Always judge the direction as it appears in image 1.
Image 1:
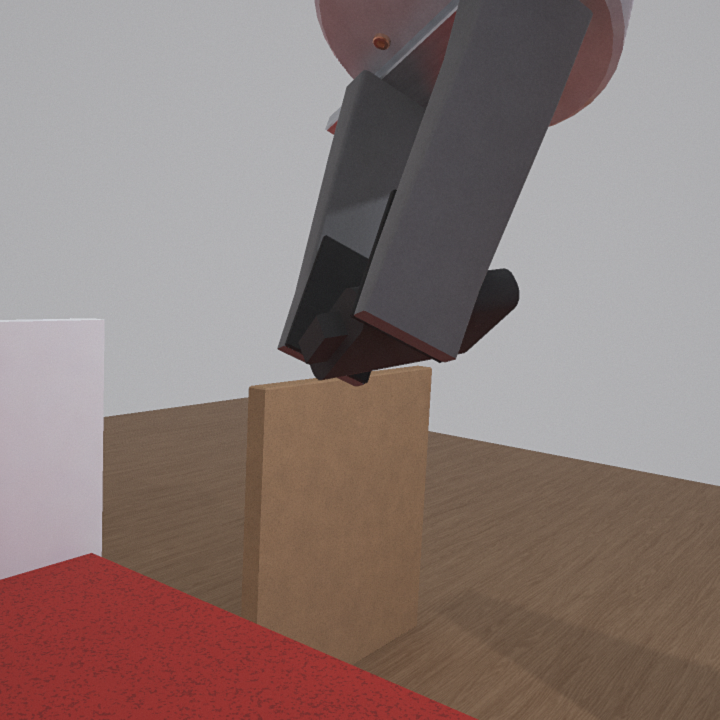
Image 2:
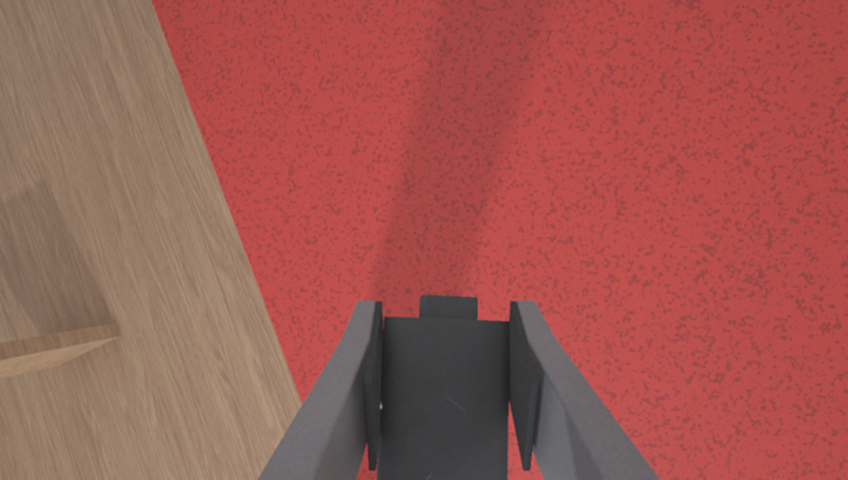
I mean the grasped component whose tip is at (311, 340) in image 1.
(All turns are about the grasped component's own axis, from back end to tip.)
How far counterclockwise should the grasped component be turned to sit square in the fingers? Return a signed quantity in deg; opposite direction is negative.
-17
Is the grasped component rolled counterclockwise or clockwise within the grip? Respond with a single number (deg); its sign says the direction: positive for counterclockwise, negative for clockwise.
17
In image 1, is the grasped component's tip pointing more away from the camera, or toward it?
toward
